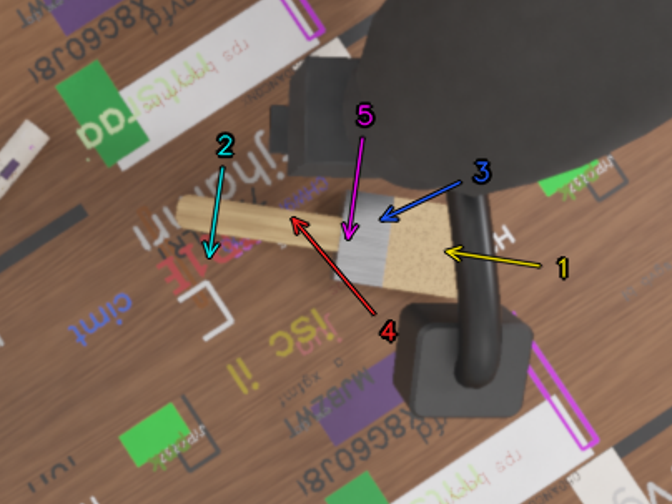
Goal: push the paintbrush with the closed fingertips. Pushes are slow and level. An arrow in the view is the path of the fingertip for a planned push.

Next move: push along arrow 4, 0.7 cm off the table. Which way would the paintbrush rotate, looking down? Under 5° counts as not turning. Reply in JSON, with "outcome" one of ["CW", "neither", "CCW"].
{"outcome": "CW"}
